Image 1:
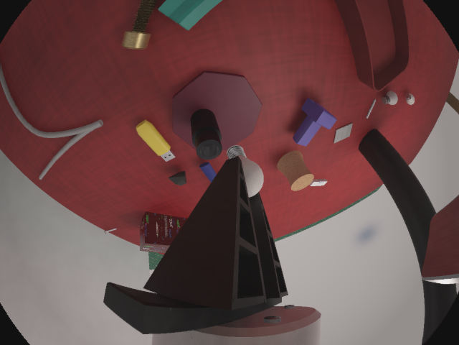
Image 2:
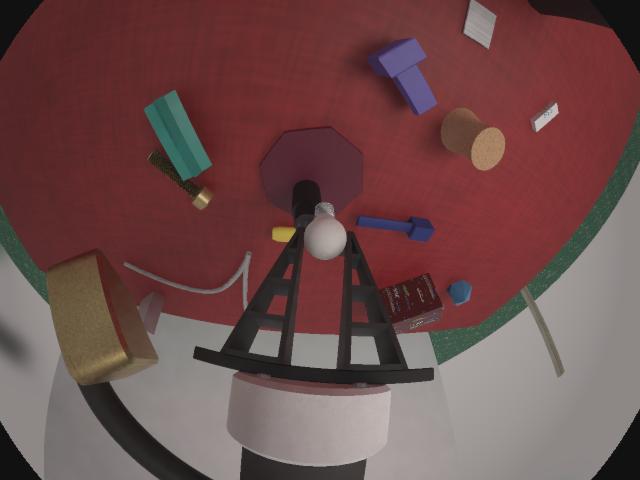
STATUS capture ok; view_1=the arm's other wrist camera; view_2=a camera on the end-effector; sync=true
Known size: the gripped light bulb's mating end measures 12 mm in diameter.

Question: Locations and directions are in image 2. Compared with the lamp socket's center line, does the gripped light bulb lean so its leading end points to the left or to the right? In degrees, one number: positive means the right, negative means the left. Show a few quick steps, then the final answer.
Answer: Leading end at [324, 209]
30 mm back along its center line: [325, 243]
If it were straight, that would be at [329, 243]
The difference has a component of 3.9 px to the left
At about 1.93 px/mm, that's 3.9 / 1.93 = 2.0 mm
Its tail end leans asin(2.0 / 30) = 4° that way, so its leading end points to the right
Final answer: 4
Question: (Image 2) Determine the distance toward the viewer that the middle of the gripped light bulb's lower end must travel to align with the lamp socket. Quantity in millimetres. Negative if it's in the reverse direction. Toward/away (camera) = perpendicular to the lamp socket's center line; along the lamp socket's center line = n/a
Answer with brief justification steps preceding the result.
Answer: Image 2: leading end at [324, 209], lamp socket at [307, 225]
Image 1: leading end at [234, 151], lamp socket at [209, 150]
Let g be the gap along the axis, d the offset away from image 2's camera, and s the offset to the right in image 2
s ≈ 11.3 mm
In image 2 it looks -9.3 mm out along the axis: 0.65 g + 0.76 d - 0.04 s = -9.3
In image 1 it looks 17.3 mm across the axis (right is positive): -0.88 d + 0.48 s = 17.3
Solving: g = 2.2 mm, d = -13.5 mm
Final answer: -13.5
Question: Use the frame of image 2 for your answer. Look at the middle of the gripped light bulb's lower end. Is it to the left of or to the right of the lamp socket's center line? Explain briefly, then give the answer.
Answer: Leading end at [324, 209], lamp socket at [307, 225]
Gap along the axis ≈ 2.4 mm
Pushed straight in, it lands at [323, 207]
Its miss has a component of 17.6 px to the right
Scale that way ≈ 1.56 px/mm
Offset = 17.6 / 1.56 = 11.3 mm
Final answer: Right
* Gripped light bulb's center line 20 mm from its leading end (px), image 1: [242, 171]
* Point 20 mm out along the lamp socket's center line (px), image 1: [214, 172]
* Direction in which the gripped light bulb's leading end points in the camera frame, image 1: [-0.18, -0.71, 0.68]
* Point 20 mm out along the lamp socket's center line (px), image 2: [309, 246]
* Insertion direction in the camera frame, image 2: [-0.06, -0.70, 0.71]
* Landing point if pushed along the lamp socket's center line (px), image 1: [234, 149]
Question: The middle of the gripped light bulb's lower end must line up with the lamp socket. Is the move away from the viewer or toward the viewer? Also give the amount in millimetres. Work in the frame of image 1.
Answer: 5.4 mm toward
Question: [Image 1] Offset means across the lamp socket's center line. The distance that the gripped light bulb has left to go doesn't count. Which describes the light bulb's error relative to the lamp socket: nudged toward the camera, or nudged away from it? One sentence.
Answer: It's nudged away from the camera.
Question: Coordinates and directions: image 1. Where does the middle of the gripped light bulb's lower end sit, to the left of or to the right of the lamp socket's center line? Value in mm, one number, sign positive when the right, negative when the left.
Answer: 16.8
